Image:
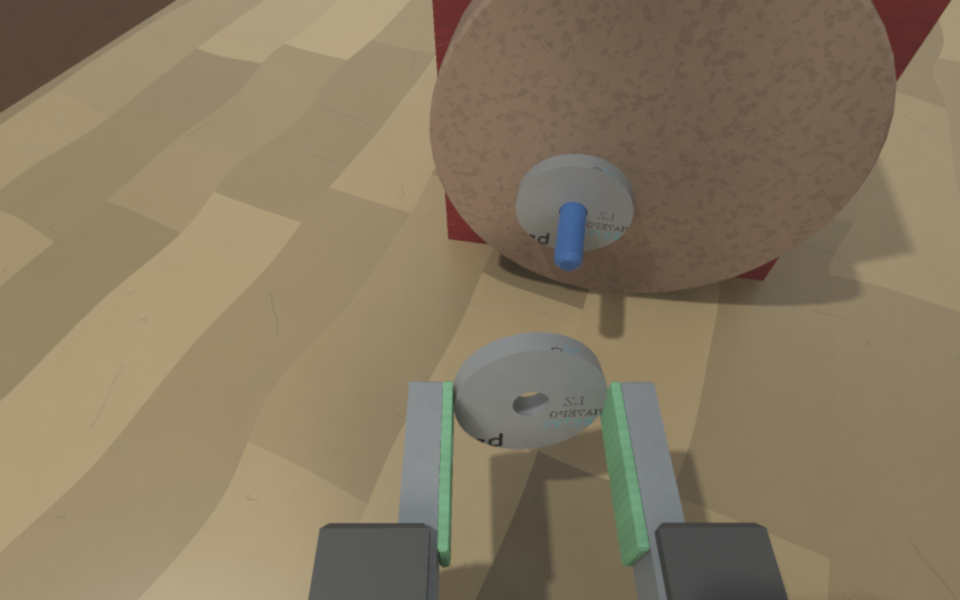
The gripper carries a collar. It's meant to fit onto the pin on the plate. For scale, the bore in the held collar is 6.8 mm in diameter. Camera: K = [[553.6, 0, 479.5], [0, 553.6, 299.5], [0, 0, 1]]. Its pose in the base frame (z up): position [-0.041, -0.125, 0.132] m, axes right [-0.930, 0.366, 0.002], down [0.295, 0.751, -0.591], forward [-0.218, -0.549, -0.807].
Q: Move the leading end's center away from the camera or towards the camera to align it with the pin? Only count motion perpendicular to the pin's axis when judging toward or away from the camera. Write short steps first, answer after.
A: Leading end at (527, 384), pin at (567, 265)
Gap along the axis ≈ 32.0 mm
Pushed straight on, it lands at (545, 257)
Its miss has a component of 5.5 px towards the camera
Scale that way ≈ 2.93 px/mm
Offset = 5.5 / 2.93 = 1.9 mm
Answer: Away
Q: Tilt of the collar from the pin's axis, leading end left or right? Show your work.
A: Leading end at (527, 384)
10 mm back along its center line: (535, 428)
If it were straight, that would be at (520, 434)
The difference has a component of 14.5 px right
At about 5.69 px/mm, that's 14.5 / 5.69 = 2.5 mm
Its back end leans asin(2.5 / 10) = 14° that way, so its leading end points left
Answer: Left
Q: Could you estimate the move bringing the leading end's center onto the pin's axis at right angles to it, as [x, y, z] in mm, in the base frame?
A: [-4.4, 2.7, -1.7]
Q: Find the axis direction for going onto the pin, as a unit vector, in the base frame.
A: [-0.52, -0.85, 0.00]
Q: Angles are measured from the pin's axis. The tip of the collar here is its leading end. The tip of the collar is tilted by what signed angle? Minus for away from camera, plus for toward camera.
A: -13°
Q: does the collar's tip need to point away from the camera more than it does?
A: no
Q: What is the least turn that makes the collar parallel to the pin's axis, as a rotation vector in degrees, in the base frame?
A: [-11, 7, -14]
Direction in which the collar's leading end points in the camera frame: [-0.08, -0.65, 0.76]
